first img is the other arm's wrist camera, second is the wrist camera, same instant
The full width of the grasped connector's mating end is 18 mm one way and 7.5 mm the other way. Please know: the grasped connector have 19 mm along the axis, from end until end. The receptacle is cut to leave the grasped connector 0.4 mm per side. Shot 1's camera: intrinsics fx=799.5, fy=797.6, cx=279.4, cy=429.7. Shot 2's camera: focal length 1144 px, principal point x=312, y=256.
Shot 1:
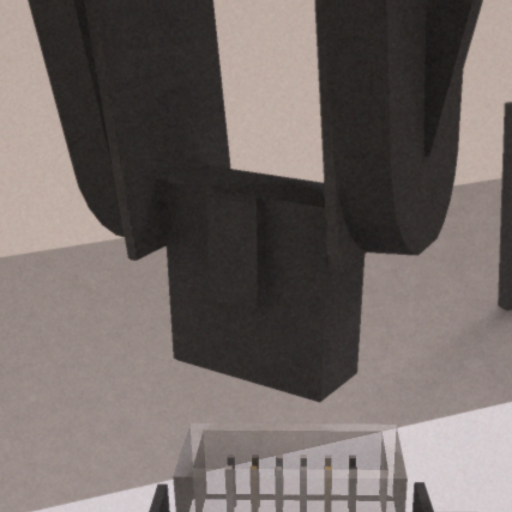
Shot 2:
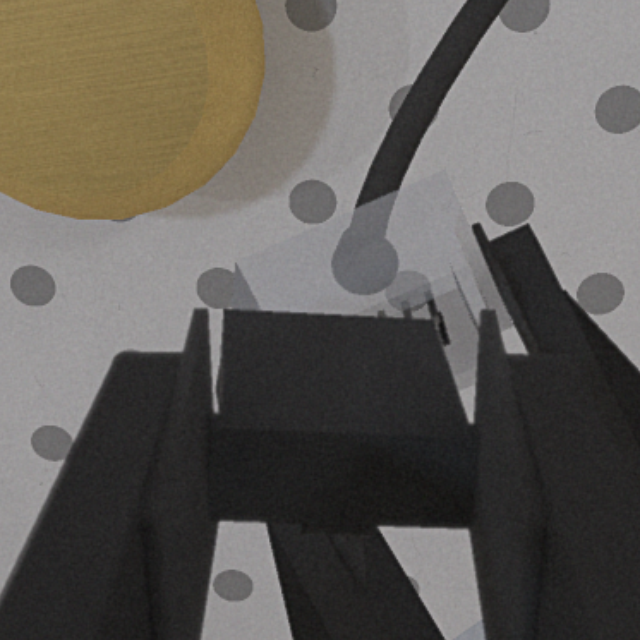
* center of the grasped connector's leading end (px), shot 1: x=263, y=368
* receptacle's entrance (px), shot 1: x=291, y=449
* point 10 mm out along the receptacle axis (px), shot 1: x=290, y=356
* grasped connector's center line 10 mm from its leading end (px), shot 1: x=263, y=276
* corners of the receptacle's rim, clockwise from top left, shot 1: x=203, y=430, x=382, y=431, x=388, y=470, x=192, y=468
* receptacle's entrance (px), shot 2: x=380, y=364
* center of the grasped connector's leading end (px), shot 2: x=324, y=350
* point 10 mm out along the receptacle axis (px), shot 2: x=389, y=419
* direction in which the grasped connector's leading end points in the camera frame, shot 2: [-0.07, -0.42, 0.90]
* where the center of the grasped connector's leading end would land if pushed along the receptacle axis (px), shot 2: x=322, y=320
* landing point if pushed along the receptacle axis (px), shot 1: x=265, y=420

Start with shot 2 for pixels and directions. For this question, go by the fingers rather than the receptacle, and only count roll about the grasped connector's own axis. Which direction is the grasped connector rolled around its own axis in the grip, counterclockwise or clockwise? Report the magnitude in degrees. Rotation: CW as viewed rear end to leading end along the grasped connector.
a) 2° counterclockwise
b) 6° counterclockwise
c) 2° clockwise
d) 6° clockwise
d

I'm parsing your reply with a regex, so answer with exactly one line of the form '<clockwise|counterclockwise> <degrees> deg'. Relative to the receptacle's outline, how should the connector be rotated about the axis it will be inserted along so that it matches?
counterclockwise 30 deg

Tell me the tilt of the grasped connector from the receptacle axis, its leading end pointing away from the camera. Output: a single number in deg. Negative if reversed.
-3

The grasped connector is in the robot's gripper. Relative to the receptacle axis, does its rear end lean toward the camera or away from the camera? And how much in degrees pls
3° away

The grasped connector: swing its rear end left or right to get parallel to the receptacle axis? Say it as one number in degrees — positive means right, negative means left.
-2

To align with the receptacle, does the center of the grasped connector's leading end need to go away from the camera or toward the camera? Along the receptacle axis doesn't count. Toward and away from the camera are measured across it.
away
